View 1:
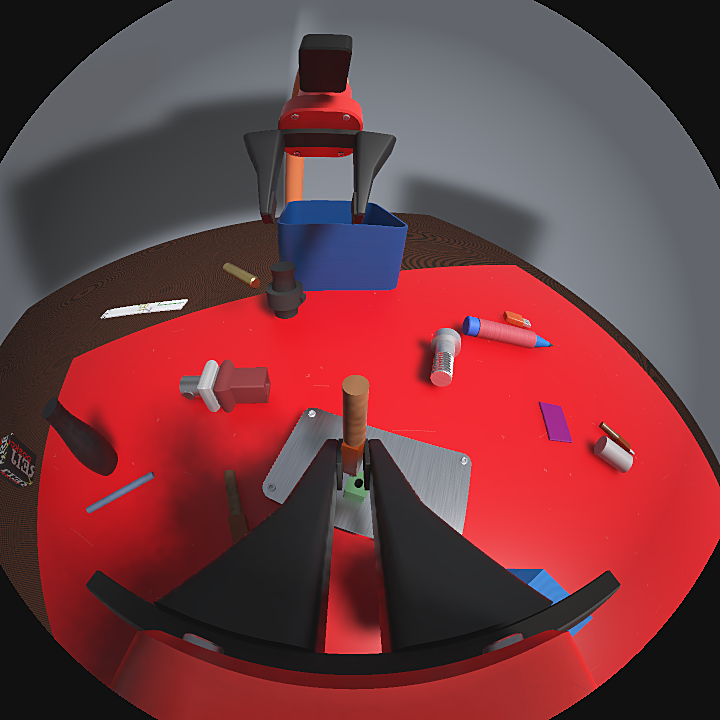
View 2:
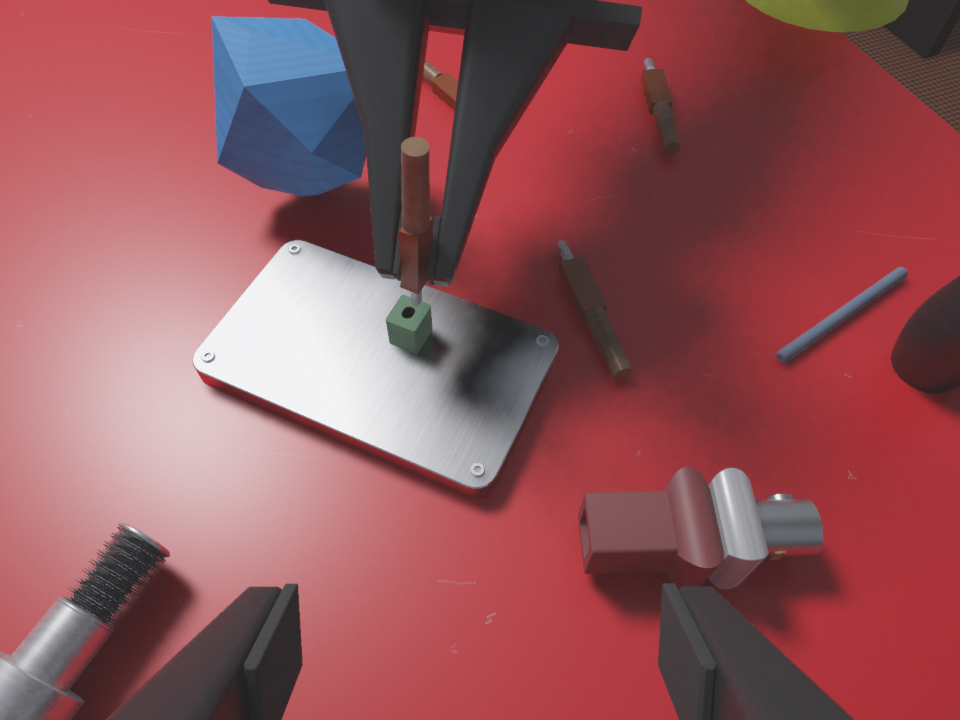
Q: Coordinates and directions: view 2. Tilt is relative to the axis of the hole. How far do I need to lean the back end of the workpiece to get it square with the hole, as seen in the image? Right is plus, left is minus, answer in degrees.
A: -3°
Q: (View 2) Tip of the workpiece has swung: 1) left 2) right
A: 1
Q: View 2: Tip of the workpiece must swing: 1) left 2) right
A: 2
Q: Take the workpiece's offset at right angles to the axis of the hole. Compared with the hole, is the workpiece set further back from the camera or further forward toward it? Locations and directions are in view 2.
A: Further forward
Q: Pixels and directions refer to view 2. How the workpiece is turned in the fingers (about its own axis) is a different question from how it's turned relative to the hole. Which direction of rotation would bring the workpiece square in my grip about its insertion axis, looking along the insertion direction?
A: Counterclockwise
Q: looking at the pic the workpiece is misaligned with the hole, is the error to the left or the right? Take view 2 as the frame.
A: to the right
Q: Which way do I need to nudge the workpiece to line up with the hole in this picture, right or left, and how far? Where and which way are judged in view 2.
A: Left, 2.8 mm
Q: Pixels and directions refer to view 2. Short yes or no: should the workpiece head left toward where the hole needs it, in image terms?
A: Yes
